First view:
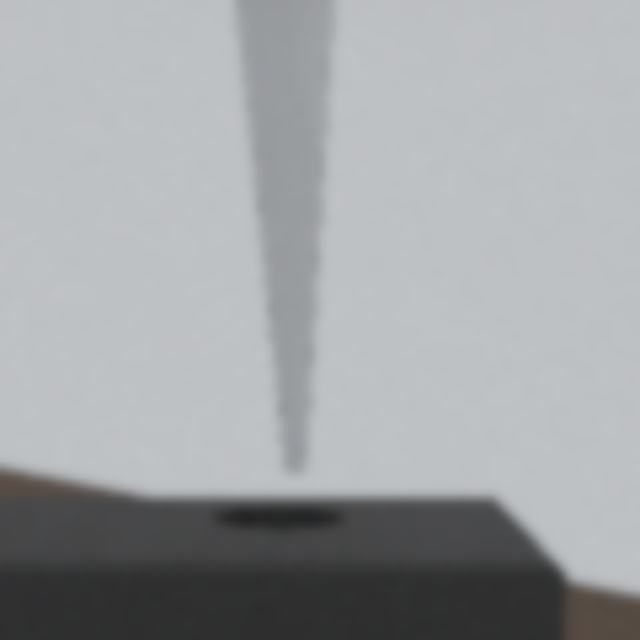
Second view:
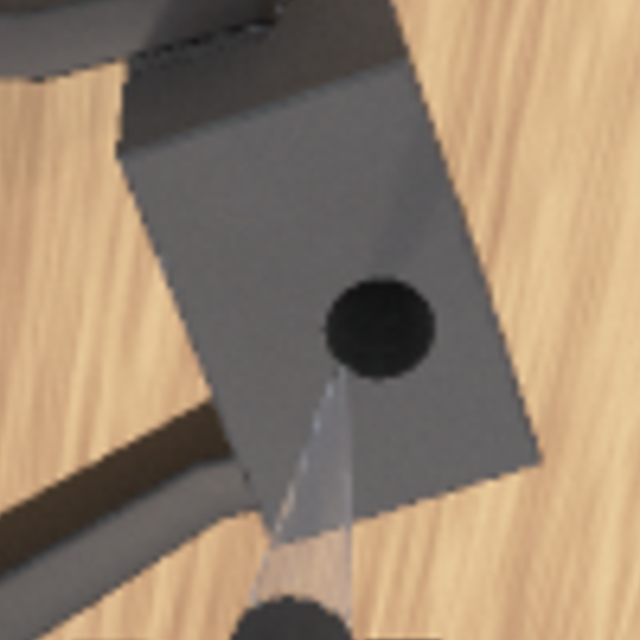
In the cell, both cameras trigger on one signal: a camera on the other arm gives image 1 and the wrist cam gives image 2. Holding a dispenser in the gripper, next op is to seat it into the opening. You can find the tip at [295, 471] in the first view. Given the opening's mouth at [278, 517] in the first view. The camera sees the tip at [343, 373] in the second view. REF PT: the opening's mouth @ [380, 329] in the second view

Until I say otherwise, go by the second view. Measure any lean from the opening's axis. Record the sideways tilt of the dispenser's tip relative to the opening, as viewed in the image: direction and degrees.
Right, 8.1°
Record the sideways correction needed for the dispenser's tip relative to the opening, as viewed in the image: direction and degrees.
Left, 8.1°
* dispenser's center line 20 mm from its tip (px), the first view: [289, 198]
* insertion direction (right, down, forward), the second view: [-0.02, -0.37, 0.93]
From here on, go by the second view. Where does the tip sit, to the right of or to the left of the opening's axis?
left
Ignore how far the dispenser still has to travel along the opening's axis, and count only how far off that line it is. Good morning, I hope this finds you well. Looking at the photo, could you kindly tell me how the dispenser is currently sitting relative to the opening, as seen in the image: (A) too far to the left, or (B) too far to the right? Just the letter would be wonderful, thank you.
A
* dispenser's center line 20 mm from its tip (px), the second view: [323, 482]
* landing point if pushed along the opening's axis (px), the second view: [341, 353]
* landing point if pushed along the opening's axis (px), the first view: [295, 527]
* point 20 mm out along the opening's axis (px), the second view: [398, 430]
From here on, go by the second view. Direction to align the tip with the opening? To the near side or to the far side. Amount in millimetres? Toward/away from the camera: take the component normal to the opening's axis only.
1.8 mm to the near side
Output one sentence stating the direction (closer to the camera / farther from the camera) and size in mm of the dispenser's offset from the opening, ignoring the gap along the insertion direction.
The dispenser is 1.8 mm farther from the camera.
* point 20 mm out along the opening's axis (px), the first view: [280, 251]
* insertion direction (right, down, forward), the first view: [0.00, 0.99, 0.14]
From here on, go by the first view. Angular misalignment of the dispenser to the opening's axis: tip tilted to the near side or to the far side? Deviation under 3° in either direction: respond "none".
far side
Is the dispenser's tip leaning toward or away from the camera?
It's leaning away from the camera.
